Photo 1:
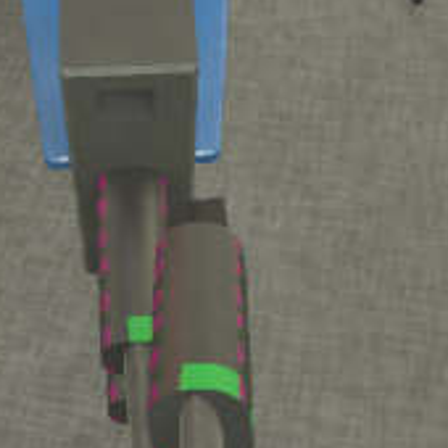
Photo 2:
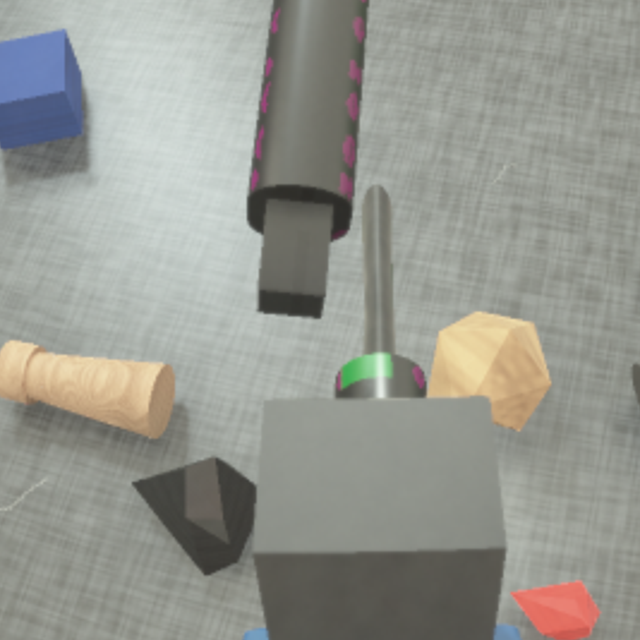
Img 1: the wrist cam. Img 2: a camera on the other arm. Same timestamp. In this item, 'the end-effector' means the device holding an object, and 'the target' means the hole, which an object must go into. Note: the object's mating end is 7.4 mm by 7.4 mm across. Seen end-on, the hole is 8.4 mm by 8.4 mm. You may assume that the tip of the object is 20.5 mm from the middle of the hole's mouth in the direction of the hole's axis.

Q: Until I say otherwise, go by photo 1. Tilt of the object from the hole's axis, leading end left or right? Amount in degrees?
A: Right, 4 degrees
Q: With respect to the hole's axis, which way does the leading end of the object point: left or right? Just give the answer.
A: Right
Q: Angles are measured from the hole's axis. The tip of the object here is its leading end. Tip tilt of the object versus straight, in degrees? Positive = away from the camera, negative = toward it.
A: +25°
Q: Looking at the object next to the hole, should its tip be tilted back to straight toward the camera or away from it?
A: Its tip should be tilted back toward the camera.
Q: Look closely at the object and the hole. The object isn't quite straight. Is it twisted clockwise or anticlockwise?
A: anticlockwise
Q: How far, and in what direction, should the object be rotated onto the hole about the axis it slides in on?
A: 7 degrees clockwise
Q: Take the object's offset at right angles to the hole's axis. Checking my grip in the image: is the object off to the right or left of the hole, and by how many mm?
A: Right, 10 mm
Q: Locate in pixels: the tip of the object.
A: (201, 218)
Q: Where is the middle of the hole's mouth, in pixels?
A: (127, 105)
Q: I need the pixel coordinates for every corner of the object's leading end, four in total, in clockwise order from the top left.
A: (172, 200), (224, 195), (229, 236), (178, 241)
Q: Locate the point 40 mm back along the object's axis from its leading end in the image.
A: (201, 422)
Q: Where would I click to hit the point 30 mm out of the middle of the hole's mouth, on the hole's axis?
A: (135, 284)
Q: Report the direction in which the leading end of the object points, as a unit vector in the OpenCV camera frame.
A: [0.00, -0.51, 0.86]
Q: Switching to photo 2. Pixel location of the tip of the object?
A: (290, 304)
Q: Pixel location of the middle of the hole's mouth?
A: (383, 453)
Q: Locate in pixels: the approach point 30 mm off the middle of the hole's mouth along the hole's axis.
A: (378, 252)
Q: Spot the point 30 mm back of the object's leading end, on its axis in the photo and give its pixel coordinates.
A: (313, 76)
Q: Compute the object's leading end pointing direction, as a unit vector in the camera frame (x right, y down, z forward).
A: [-0.06, 0.88, -0.47]
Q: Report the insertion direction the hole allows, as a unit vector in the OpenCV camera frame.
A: [0.01, 0.60, -0.80]
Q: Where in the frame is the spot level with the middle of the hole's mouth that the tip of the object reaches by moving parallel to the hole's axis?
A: (281, 449)
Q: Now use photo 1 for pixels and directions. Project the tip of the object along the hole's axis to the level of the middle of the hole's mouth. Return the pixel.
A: (191, 99)
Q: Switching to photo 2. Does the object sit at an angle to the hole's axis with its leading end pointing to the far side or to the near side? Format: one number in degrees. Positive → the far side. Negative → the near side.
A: +25
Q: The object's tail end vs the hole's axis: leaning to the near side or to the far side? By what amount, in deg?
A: Near side, 25 degrees
